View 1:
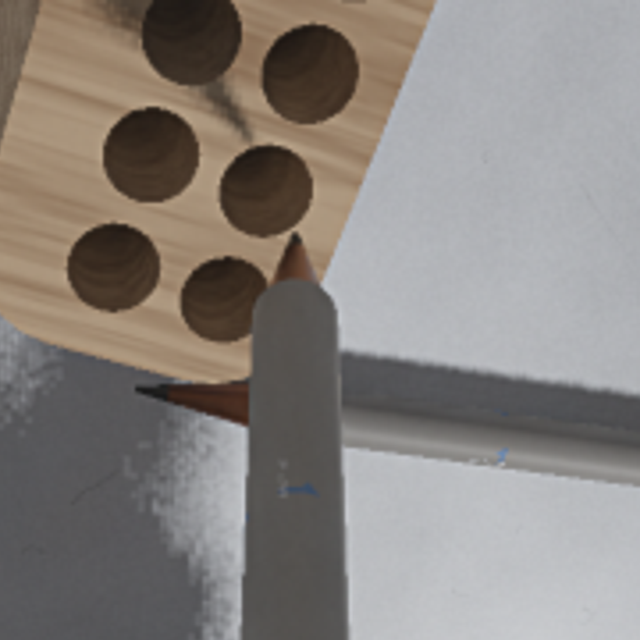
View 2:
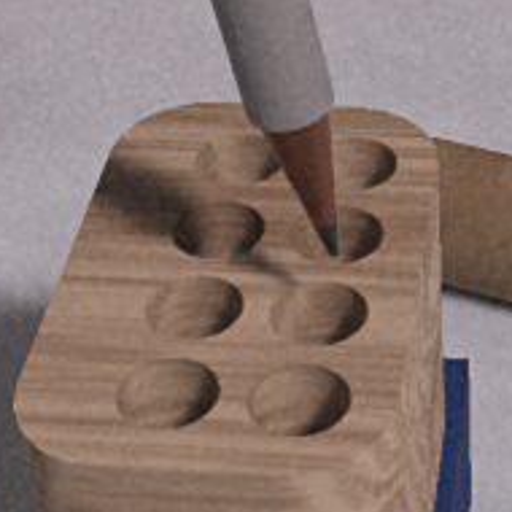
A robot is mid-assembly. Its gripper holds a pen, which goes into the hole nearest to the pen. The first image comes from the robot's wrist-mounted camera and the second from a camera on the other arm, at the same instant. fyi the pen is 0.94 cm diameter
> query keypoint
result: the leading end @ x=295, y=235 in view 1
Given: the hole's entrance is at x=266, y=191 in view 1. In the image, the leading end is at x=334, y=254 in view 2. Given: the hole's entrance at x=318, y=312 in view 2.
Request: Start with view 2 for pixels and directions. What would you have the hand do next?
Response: Tilt the pen's back end 9 degrees right, pivoting on its leading end. Shift the pen 2.2 mm left and 1.0 mm farther from the camera. Then push it straight in.
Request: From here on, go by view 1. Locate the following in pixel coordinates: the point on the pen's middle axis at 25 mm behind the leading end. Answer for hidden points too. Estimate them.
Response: x=295, y=336
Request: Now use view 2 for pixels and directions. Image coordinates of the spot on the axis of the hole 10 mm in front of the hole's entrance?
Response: x=313, y=244
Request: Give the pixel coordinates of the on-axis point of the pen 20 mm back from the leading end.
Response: x=292, y=112
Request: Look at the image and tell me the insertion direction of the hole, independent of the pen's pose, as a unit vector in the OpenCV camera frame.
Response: [0.01, 0.76, 0.65]
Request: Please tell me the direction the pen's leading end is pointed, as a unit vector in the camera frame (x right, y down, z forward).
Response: [0.17, 0.72, 0.67]
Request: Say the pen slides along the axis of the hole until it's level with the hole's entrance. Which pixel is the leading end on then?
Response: x=338, y=317
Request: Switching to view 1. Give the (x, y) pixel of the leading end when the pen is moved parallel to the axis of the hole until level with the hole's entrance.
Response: x=283, y=202
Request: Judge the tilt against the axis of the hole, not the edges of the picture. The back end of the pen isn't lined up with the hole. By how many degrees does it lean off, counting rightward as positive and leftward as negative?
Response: -9°
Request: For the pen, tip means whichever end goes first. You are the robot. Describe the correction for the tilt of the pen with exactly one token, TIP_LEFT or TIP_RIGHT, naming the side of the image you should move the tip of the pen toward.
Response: TIP_LEFT
